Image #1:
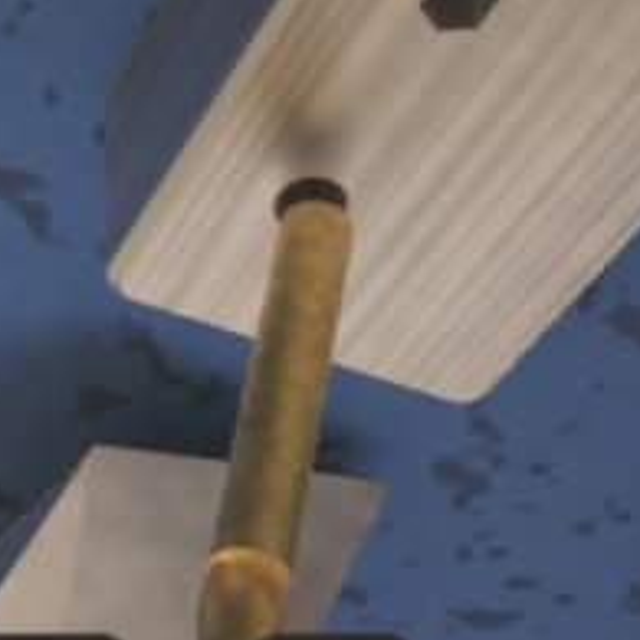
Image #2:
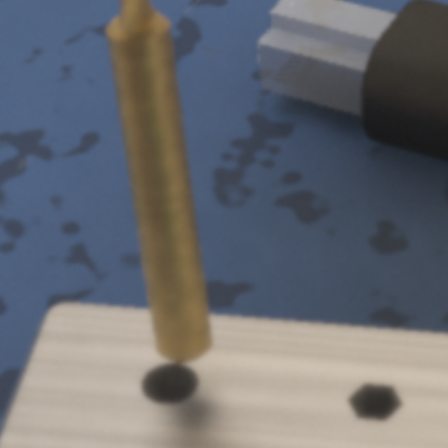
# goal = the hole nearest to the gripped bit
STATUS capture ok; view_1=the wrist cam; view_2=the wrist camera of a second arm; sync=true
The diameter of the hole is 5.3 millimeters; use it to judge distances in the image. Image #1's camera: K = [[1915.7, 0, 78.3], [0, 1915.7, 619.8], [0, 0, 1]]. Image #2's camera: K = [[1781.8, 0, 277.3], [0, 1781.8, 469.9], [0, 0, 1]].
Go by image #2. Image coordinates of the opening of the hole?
(169, 383)
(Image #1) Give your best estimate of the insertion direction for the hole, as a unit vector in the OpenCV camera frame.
[0.00, -0.82, 0.57]
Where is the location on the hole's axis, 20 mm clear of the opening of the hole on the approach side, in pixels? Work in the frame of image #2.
(144, 216)
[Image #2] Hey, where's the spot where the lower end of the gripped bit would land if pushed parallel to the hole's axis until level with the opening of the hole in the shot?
(189, 379)
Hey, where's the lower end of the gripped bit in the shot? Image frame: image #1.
(317, 225)
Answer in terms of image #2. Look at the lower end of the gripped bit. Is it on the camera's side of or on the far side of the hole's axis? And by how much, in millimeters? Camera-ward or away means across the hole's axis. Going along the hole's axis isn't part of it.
far side, 0.1 mm
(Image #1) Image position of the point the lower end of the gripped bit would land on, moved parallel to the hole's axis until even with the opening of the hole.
(313, 186)
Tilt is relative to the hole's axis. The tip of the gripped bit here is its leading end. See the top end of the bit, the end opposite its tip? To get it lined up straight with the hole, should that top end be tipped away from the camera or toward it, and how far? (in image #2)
Toward the camera, 12 degrees.
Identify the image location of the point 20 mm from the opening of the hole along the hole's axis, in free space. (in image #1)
(331, 421)
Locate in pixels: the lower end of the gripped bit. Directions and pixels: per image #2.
(185, 349)
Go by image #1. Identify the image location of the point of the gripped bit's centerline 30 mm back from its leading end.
(250, 564)
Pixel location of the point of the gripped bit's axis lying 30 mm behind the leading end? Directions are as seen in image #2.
(139, 36)
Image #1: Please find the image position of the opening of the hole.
(310, 205)
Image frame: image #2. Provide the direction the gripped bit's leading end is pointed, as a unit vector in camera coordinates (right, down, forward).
[0.09, 0.79, 0.60]
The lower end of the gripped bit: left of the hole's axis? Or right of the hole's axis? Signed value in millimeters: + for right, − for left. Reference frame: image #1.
0.3
